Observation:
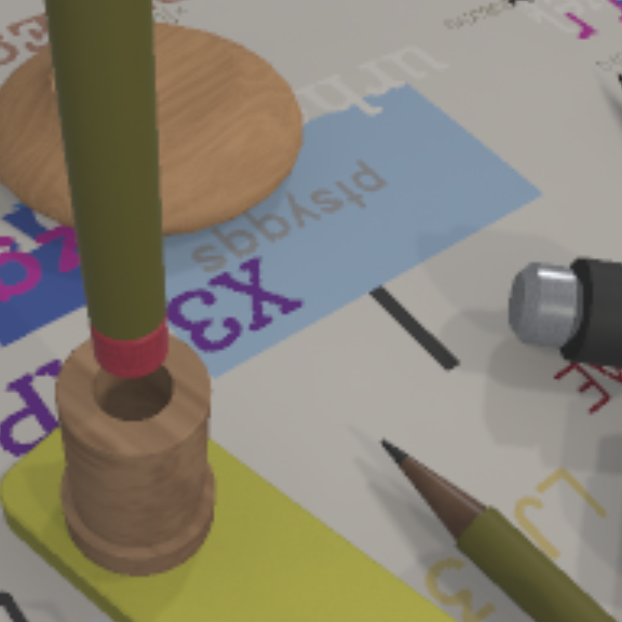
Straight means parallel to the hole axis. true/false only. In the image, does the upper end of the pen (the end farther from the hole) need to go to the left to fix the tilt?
false
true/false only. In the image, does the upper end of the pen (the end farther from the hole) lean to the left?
true
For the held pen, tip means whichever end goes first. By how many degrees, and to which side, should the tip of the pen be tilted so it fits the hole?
2.1° to the left
